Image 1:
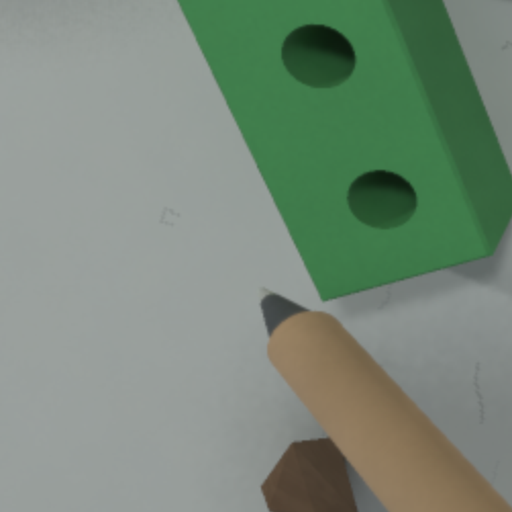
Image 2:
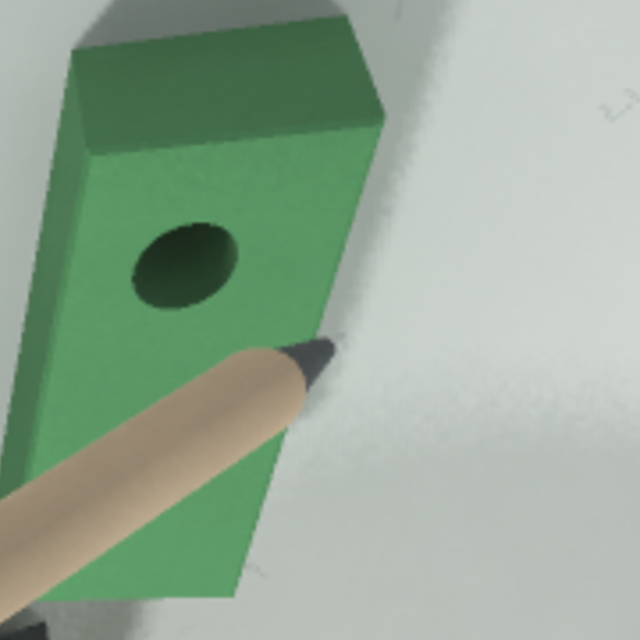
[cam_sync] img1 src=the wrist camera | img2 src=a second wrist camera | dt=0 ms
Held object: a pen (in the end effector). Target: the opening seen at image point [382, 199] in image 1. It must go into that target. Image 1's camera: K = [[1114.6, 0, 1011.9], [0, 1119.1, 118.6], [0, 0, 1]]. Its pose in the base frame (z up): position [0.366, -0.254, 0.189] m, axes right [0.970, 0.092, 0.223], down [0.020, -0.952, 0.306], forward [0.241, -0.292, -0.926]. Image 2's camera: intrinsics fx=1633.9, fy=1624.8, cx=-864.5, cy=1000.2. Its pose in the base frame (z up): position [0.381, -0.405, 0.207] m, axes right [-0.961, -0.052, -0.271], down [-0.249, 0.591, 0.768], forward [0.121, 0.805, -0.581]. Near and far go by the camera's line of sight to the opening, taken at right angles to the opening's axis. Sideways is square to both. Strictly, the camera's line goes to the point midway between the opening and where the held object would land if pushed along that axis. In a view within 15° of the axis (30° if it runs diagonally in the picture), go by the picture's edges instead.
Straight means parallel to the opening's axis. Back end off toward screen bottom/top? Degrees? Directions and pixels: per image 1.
Toward screen bottom, 4°
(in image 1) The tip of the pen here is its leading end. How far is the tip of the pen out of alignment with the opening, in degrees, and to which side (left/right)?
35 degrees, left
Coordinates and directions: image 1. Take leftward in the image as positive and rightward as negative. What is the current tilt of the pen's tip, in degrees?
35°
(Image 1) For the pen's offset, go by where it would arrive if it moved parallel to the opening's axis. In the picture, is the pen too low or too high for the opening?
It's too low in the picture.
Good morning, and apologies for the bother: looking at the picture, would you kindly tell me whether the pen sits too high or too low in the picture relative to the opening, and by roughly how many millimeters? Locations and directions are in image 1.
Too low, by 4.1 mm
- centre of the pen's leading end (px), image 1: [260, 290]
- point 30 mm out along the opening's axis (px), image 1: [307, 293]
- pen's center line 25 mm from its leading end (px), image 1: [331, 371]
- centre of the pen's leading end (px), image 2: [341, 337]
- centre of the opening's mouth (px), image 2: [184, 267]
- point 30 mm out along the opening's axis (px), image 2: [217, 432]
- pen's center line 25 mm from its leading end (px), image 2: [207, 425]
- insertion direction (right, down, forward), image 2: [0.27, -0.77, 0.58]
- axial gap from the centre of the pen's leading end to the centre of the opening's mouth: 18.6 mm
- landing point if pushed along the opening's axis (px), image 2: [312, 237]
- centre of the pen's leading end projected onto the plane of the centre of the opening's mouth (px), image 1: [312, 232]
